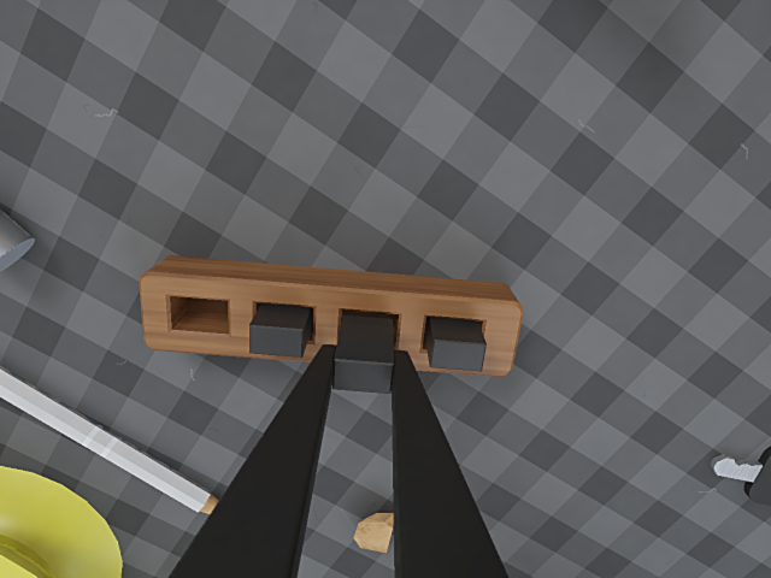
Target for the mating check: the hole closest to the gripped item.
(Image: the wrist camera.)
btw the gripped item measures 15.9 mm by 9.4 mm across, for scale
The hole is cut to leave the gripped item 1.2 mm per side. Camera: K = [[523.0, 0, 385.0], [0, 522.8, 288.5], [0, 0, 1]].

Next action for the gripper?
It's lined up and straight, so guide it straight in.
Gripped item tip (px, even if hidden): (366, 329)
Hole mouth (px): (368, 330)
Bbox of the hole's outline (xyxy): [339, 310, 399, 348]
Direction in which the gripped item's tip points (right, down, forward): [0.00, -0.35, 0.94]
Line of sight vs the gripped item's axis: 25 deg
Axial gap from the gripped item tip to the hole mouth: 0.2 mm
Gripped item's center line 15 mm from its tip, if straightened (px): (365, 351)
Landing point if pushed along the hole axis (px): (366, 329)
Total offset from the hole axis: 0.7 mm
